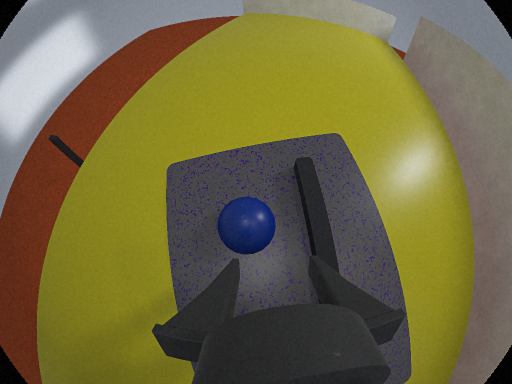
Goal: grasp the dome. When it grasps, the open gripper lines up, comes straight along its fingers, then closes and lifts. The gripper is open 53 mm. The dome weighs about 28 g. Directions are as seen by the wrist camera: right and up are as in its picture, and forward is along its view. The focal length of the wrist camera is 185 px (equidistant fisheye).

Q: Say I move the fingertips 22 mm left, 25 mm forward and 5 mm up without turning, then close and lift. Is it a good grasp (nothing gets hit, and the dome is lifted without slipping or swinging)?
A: No.
